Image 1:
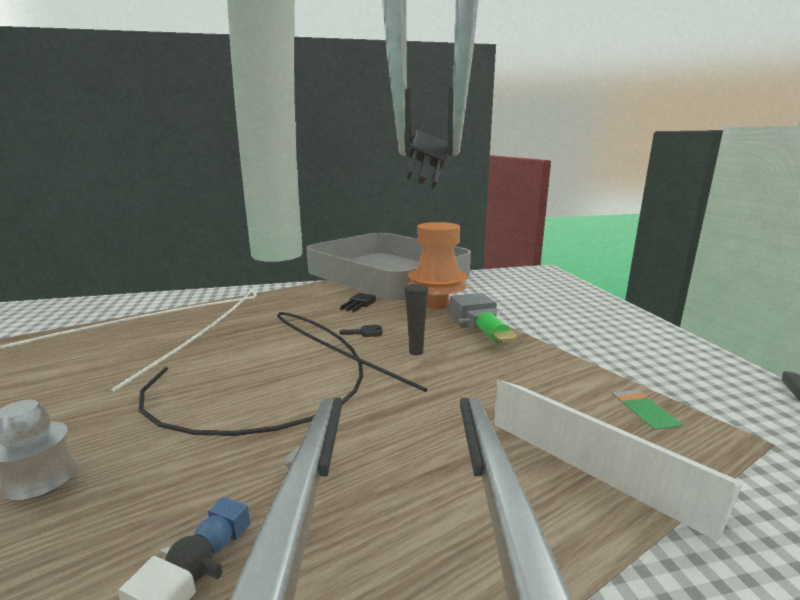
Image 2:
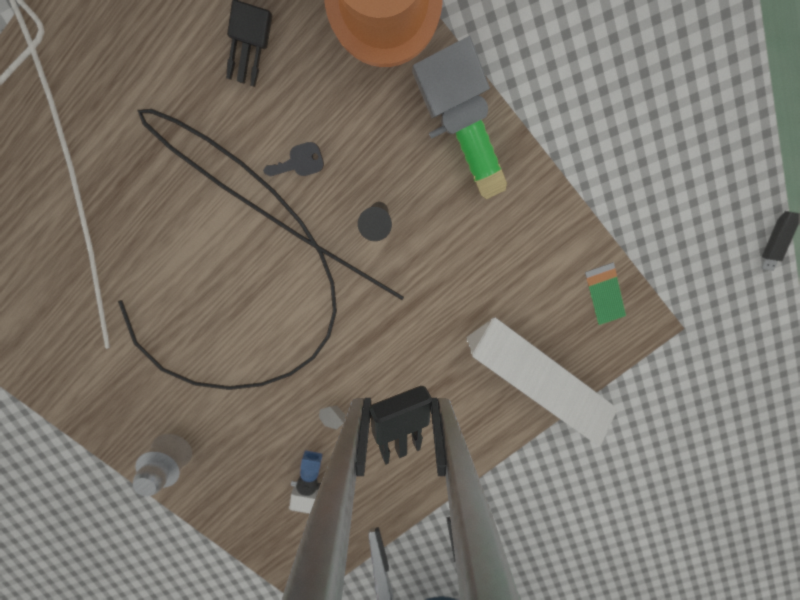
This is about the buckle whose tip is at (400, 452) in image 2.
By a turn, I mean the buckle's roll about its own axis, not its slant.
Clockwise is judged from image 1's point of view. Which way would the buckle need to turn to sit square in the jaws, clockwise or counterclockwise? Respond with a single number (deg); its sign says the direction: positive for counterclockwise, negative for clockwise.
24
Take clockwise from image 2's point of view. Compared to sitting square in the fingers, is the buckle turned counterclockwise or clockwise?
counterclockwise
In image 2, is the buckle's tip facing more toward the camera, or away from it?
away
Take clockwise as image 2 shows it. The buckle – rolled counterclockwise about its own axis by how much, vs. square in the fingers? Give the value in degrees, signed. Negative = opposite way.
24
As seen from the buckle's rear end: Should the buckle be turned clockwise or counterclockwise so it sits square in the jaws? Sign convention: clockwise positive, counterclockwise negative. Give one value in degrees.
24
